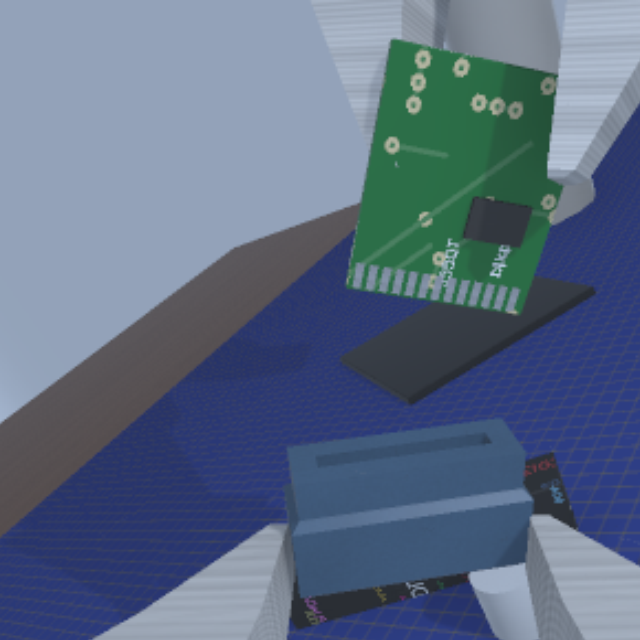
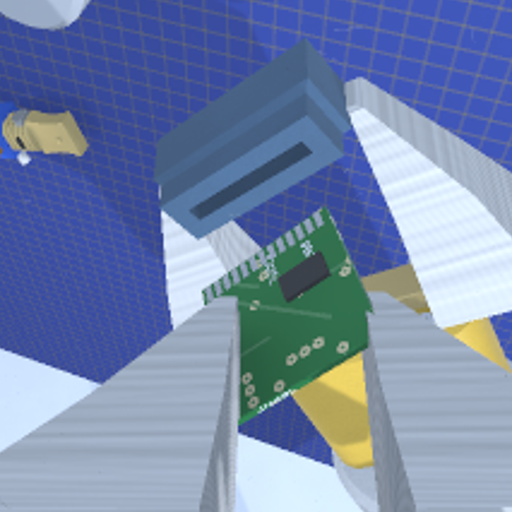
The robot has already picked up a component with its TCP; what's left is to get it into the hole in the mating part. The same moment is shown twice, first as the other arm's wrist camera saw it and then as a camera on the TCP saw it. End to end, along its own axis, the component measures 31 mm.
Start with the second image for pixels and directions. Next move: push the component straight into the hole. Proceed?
Not yet. Swing the component's tail end 13 degrees left and 7 degrees to the far side, pivoting on its leading end. Twist it 4 degrees counterclockwise, as seen from its tail end. Move the component 3.1 mm left and 5.2 mm to the far side. Then push it straight in.
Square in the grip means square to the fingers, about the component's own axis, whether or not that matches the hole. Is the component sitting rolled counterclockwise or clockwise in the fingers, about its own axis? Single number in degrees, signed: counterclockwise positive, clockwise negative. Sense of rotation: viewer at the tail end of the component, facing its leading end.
31
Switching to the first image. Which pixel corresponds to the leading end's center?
(434, 300)
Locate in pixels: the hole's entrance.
(403, 449)
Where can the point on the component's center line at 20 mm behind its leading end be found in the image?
(471, 157)
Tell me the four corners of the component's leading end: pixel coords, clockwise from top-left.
(345, 285), (517, 311), (520, 315), (346, 288)
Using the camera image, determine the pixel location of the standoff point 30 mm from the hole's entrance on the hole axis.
(399, 269)
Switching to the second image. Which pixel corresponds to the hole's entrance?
(247, 182)
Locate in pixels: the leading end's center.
(263, 251)
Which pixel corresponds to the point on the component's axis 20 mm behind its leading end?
(290, 329)
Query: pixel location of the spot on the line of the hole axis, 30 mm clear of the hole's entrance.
(245, 295)
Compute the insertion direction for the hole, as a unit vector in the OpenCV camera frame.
[0.05, -0.78, 0.62]
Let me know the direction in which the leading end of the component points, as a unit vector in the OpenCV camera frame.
[-0.17, -0.69, 0.70]
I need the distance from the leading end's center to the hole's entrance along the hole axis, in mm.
24.0 mm
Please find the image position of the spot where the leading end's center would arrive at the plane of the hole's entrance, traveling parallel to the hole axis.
(263, 163)
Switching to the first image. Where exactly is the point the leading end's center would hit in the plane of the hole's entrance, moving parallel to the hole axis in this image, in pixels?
(433, 439)
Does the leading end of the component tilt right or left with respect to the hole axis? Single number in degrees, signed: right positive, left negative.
-14
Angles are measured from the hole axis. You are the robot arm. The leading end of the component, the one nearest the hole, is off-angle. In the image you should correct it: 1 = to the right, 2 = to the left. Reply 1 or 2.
1
